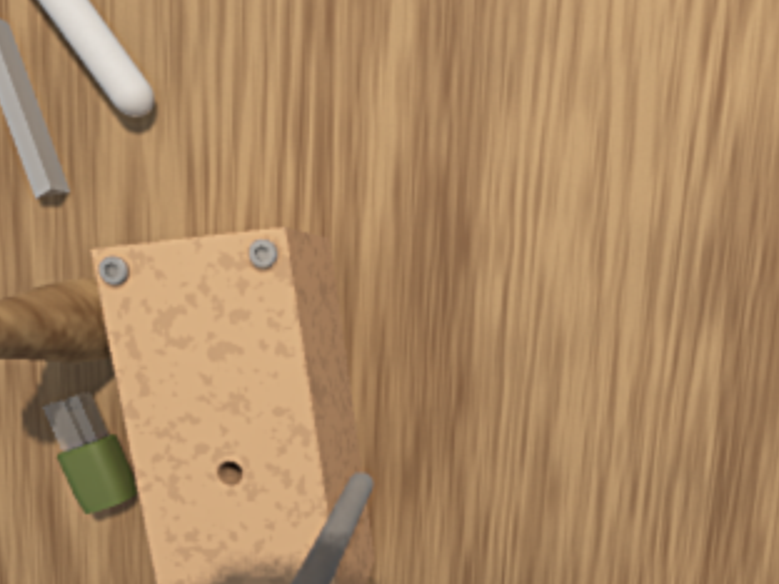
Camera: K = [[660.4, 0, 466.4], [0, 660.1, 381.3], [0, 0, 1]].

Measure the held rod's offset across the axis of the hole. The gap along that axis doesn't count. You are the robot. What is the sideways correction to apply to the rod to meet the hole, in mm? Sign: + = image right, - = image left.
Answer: -33.4 mm
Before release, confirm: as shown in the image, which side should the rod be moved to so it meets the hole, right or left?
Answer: Left
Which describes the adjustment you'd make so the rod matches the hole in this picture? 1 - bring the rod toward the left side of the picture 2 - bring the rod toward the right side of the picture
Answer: 1
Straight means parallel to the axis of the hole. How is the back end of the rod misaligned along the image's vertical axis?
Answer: Tilted down
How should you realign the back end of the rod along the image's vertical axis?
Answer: Tilt it up
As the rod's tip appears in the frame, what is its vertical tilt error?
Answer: Tip tilted up
